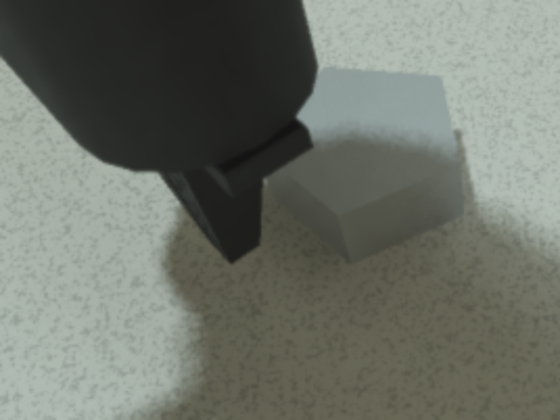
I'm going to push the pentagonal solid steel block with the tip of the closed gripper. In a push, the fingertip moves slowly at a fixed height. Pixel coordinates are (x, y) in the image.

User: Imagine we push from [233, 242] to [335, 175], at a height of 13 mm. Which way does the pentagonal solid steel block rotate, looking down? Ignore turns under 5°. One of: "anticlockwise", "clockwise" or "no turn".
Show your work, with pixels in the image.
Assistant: In the image, it goes mostly right.
The center of mass is at [369, 157]. Projected to the push's height, it's at [368, 152].
The push's line passes through the center of mass.
Pushing right, through the center of mass, slides it with almost no turn.
Answer: no turn
